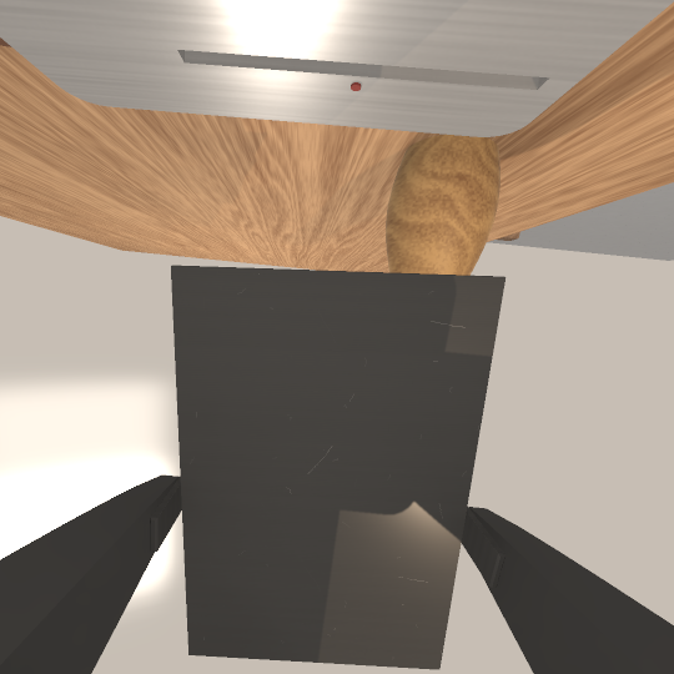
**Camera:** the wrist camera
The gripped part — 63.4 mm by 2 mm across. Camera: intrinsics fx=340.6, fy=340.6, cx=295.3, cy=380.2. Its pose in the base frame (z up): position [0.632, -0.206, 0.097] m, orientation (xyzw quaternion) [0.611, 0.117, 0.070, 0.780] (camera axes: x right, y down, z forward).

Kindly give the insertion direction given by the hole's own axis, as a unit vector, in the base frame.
[0.00, 0.00, -1.00]
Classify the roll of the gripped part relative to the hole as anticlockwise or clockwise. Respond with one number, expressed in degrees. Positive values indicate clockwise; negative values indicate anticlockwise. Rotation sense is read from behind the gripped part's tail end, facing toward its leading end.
2
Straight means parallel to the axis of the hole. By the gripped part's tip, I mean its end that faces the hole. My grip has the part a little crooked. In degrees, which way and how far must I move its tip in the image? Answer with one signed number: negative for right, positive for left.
-4°
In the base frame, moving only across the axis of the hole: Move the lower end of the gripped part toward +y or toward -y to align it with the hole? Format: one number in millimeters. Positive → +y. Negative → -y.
-3.3
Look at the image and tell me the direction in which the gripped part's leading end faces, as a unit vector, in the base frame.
[-0.06, -0.02, -1.00]
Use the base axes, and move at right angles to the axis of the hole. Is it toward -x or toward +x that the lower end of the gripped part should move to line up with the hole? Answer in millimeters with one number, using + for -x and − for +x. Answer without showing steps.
-1.0
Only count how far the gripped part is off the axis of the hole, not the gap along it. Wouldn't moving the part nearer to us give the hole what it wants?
No
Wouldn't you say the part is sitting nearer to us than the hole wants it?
Yes
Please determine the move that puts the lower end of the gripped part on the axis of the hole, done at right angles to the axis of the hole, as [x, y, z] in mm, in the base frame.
[1.0, -3.3, 0.0]
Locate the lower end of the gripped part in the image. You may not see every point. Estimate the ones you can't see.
(336, 271)
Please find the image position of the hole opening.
(358, 70)
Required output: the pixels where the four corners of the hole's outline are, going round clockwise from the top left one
(177, 49), (550, 77), (537, 90), (184, 62)
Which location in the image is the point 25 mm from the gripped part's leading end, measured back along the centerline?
(328, 396)
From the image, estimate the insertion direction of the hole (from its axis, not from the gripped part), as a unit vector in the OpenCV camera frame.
[0.10, -0.97, -0.23]
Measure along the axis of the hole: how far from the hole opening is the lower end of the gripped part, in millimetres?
34.8 mm
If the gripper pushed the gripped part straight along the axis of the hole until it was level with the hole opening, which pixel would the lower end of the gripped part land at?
(361, 56)
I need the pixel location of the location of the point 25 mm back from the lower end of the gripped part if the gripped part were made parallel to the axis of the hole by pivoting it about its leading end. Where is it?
(321, 395)
